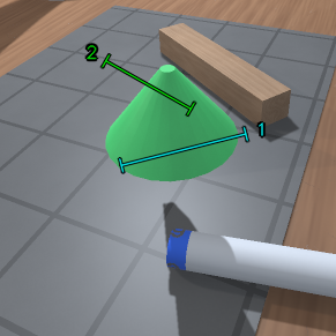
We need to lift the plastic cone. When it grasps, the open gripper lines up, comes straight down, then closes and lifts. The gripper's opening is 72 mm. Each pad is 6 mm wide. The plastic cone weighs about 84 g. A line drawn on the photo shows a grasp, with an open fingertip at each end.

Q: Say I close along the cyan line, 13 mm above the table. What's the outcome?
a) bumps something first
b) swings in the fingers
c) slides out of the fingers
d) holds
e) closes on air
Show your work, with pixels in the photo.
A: Open fingertips: [121, 165] and [245, 133]
Way in: clear.
The fingers overlap it by 3 mm from their tips.
They meet a corner or a slope.
That's too steep for friction to hold.
Answer: c
